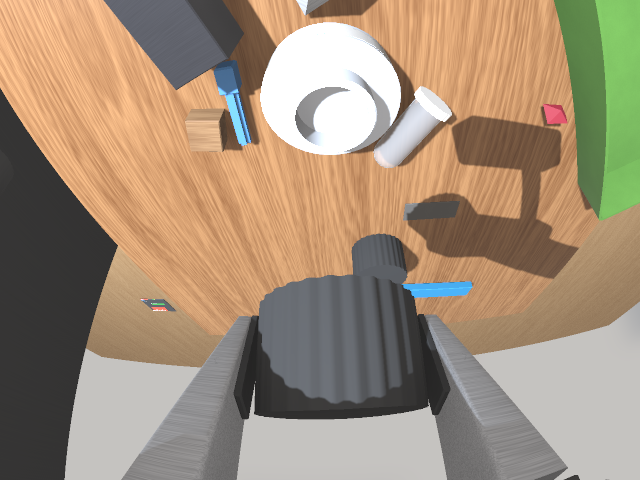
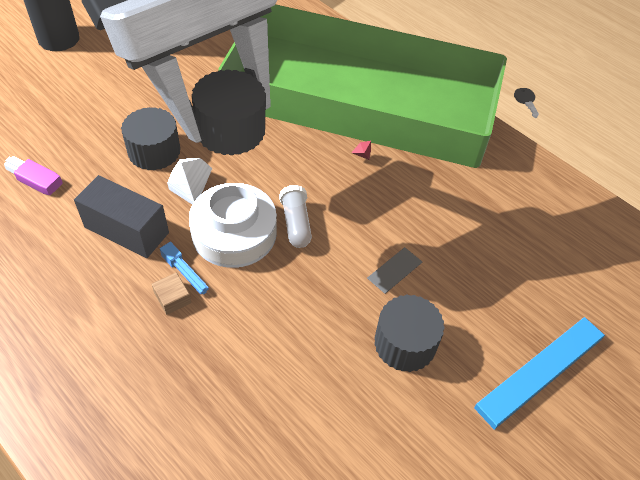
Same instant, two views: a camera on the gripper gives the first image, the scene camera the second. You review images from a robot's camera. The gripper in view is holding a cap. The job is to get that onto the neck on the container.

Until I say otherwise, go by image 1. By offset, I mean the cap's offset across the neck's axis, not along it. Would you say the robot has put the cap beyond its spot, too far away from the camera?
Yes
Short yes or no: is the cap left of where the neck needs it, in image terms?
Yes
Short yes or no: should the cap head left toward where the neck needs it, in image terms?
No
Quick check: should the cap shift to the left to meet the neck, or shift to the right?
It should shift to the right.
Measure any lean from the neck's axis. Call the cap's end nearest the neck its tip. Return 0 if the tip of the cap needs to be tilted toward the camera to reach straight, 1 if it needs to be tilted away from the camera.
1
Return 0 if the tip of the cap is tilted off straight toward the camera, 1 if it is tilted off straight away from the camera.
0
